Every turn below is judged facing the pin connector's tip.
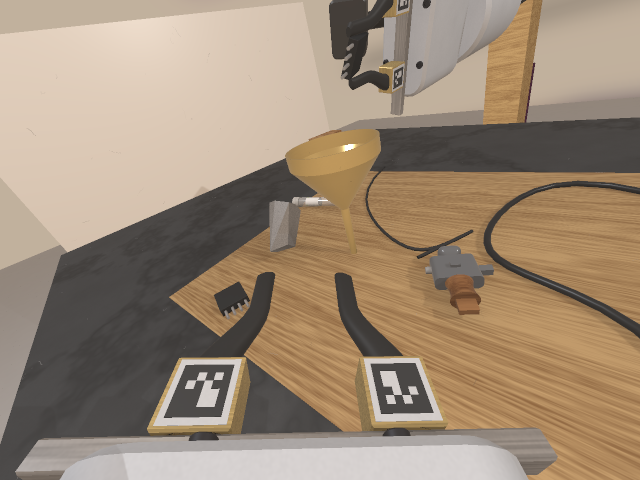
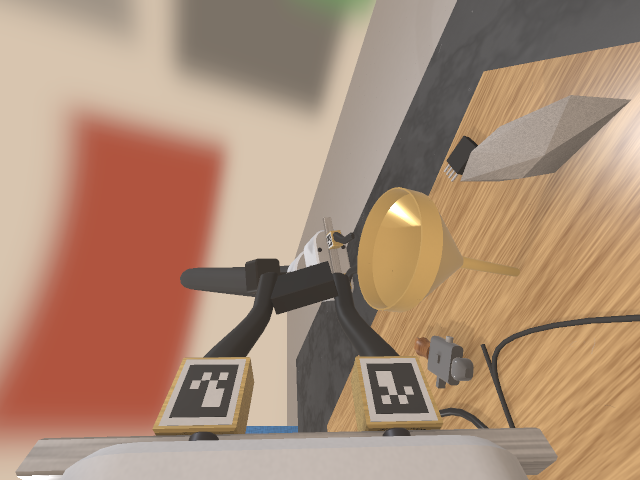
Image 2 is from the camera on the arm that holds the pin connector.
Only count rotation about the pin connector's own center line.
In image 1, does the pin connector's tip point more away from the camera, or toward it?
toward
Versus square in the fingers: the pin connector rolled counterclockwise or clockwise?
clockwise
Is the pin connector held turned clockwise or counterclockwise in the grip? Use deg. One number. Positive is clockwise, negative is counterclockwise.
18
